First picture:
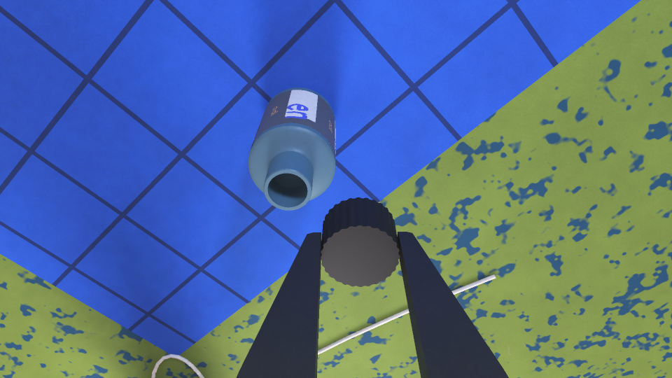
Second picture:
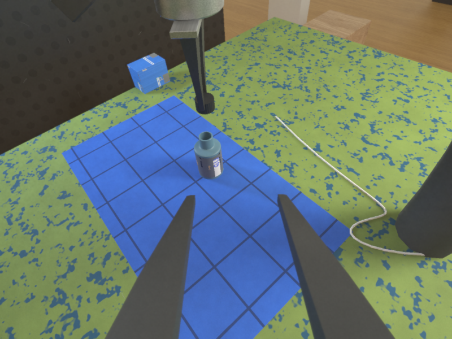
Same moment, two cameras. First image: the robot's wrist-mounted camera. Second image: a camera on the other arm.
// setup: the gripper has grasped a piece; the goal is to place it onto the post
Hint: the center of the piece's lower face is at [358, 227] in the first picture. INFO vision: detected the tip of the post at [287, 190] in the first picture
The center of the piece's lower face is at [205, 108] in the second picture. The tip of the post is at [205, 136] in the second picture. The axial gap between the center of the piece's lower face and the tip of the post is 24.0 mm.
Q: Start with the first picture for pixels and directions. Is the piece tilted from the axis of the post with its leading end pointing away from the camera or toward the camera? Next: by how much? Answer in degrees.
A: 0.7° toward

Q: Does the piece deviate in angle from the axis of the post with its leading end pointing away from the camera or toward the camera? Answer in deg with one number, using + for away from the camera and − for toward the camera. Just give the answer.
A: -0.7
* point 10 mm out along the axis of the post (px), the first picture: [285, 204]
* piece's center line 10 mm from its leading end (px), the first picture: [359, 246]
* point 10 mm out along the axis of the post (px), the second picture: [204, 130]
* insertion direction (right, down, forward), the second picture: [0.07, 0.63, 0.77]
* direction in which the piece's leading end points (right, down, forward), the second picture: [0.06, 0.62, 0.78]
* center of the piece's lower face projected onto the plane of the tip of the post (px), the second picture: [207, 122]
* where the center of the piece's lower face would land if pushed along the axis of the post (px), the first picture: [355, 191]
